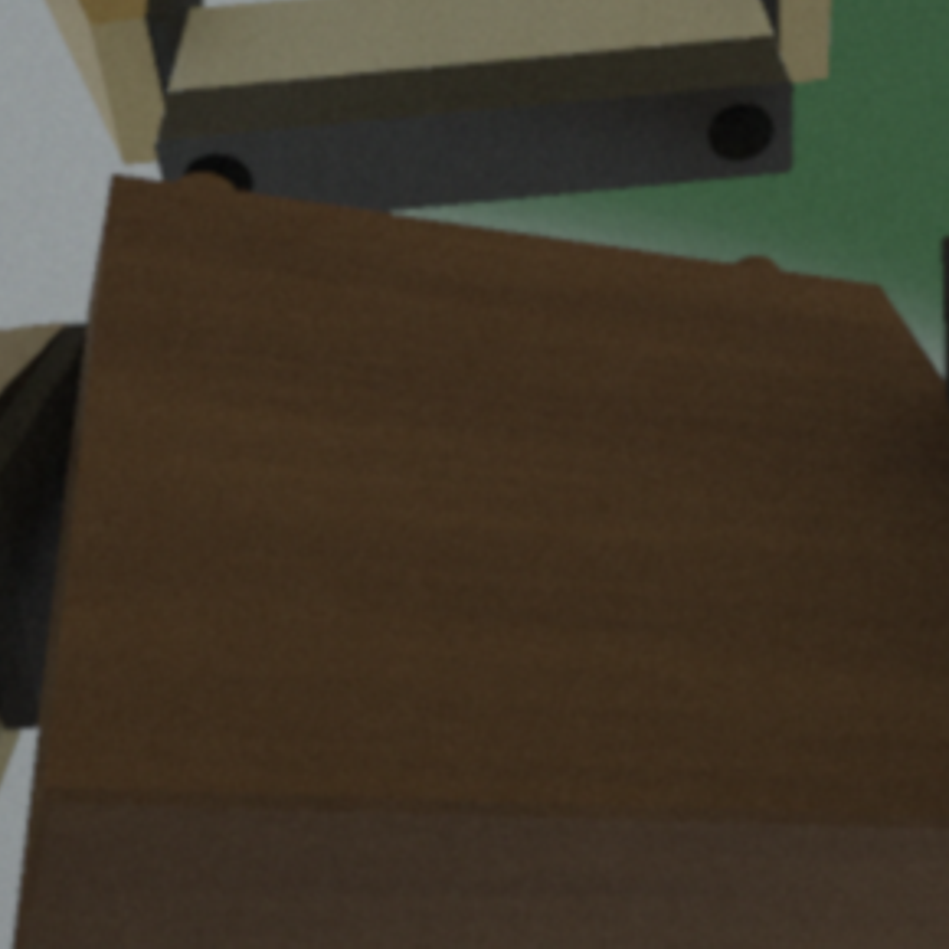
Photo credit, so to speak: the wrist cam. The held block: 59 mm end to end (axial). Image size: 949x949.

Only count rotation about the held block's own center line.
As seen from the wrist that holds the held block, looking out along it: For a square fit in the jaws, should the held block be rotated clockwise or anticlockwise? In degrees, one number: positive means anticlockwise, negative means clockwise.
20

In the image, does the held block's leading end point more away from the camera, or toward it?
away

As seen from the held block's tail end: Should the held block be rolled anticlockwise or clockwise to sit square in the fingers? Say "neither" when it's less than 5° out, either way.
anticlockwise
